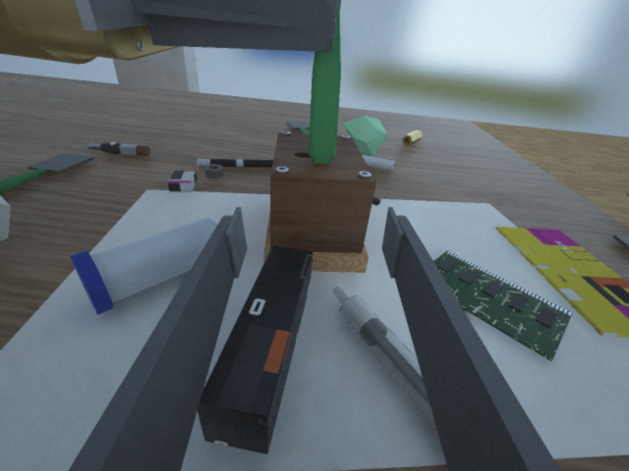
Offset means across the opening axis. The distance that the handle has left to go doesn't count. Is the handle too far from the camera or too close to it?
Too close to the camera, by 14 mm.

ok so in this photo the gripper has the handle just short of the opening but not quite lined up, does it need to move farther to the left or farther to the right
farther to the left

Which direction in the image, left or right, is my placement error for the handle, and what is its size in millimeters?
Right, 8 mm

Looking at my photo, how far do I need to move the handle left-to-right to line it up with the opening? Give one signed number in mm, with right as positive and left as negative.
-8 mm

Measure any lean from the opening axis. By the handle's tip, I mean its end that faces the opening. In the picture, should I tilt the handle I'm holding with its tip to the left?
Yes

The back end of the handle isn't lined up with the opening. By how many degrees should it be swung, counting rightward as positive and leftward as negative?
+2°

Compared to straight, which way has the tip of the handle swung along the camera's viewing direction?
Toward the camera

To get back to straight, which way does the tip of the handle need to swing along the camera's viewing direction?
Away from the camera
